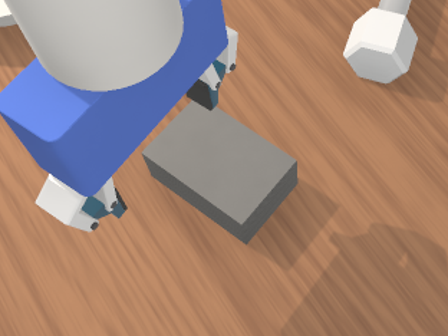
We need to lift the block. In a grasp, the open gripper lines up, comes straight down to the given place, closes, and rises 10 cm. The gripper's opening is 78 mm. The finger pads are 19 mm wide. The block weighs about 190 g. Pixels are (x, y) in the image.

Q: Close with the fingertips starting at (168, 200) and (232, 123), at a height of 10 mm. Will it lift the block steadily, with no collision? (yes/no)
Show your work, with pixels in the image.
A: Way in: clear.
The fingers overlap it by 28 mm from their tips.
Width at the pads: 61 mm
Once gripped, the pads press on it head-on.
Weight: about 190 g
Center of mass: (221, 168), 20 mm horizontally from the middle of where it's gripped
The pads can hold that.
Answer: yes
